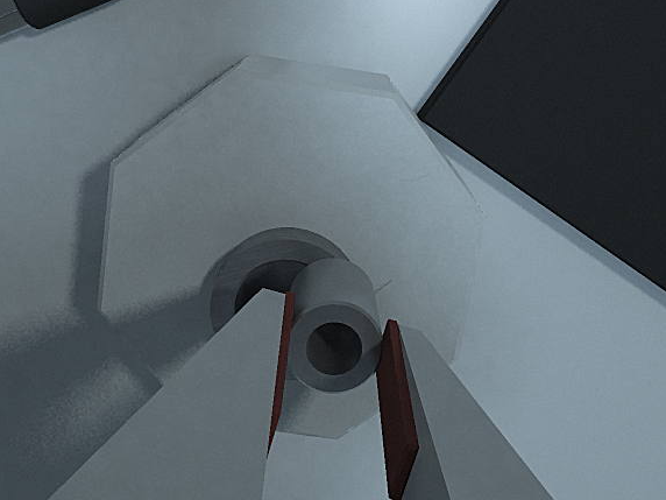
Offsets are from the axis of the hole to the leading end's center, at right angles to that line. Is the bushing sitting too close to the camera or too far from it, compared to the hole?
Too close
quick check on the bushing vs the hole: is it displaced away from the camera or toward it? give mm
toward the camera, 3 mm
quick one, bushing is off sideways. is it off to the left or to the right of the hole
to the right
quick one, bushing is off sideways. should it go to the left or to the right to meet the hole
to the left
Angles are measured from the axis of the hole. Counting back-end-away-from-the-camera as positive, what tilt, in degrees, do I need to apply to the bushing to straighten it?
2 degrees
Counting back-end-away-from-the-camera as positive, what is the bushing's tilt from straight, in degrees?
-2 degrees
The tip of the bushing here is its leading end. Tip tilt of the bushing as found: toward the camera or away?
As found, the tip is tilted 2° away from the camera.
